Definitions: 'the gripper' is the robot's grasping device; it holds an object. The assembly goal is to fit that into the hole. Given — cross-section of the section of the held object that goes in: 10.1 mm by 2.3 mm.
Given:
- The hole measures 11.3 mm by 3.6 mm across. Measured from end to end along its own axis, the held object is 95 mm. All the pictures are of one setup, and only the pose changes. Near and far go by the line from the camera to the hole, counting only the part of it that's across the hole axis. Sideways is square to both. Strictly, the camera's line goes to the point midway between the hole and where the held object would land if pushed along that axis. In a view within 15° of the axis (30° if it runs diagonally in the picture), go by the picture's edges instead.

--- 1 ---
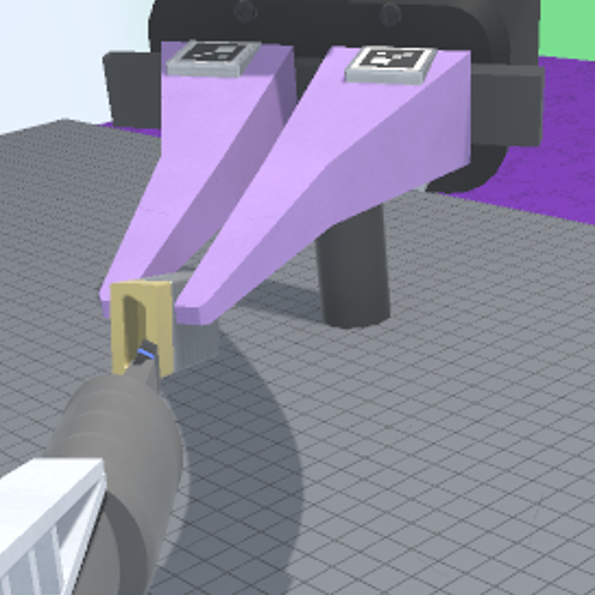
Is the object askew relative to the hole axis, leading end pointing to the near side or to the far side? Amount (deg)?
far side, 3 deg
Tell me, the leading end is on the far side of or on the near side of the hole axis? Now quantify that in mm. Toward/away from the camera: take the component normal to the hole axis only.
near side, 1.6 mm
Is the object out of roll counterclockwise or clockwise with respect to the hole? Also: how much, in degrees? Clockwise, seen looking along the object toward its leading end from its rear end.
0 deg
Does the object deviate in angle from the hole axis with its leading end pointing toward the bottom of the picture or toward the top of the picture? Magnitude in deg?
up, 17 deg

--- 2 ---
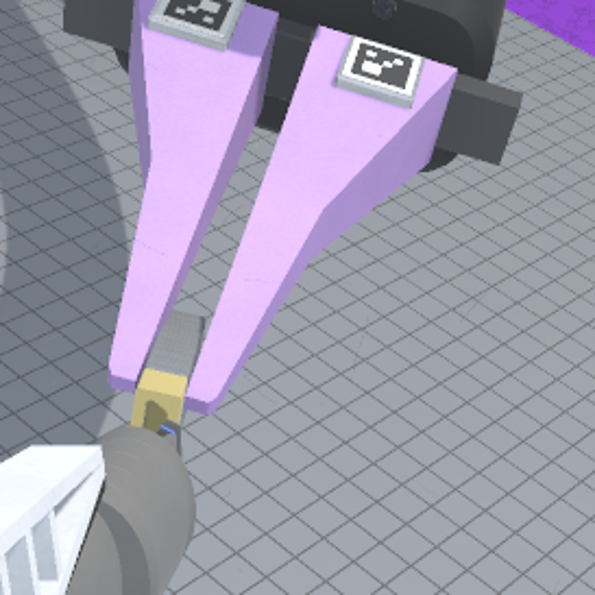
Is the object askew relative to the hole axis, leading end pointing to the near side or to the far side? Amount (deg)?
far side, 9 deg
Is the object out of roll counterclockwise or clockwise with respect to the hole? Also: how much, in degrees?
counterclockwise, 14 deg
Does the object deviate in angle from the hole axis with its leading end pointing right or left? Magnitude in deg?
right, 6 deg
